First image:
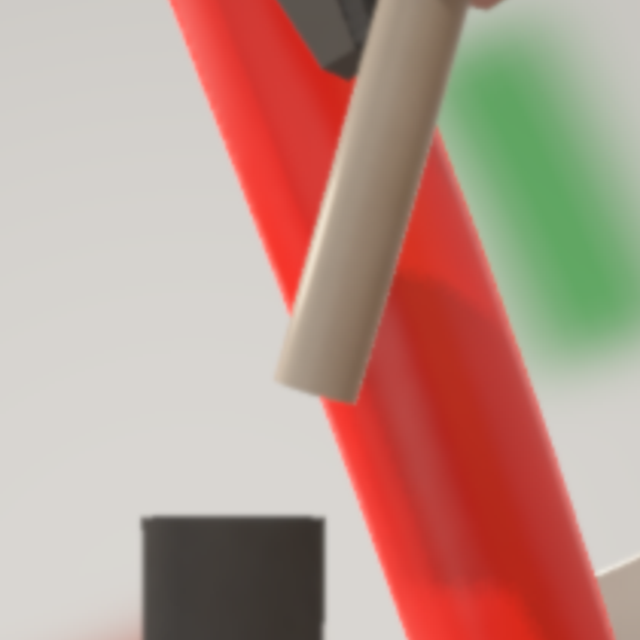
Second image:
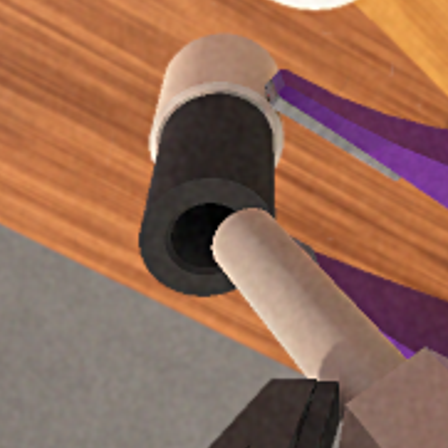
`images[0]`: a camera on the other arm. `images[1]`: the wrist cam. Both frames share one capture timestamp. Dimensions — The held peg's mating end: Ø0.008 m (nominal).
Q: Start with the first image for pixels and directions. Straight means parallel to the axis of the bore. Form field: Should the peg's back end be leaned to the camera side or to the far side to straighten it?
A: The back end should be leaned 14° to the far side.
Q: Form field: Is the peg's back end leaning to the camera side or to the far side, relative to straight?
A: The back end leans 14° to the camera side.
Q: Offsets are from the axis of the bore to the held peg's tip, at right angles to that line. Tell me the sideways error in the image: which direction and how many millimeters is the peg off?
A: Right, 7.6 mm
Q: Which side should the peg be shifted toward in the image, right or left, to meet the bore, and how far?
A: Left, 7.6 mm
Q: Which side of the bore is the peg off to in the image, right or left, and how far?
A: Right, 7.6 mm
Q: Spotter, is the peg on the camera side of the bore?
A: No
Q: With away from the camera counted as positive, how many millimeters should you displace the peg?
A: -0.8 mm
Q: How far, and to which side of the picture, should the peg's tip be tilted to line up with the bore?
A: 16° to the right
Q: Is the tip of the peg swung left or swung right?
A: It's swung left.
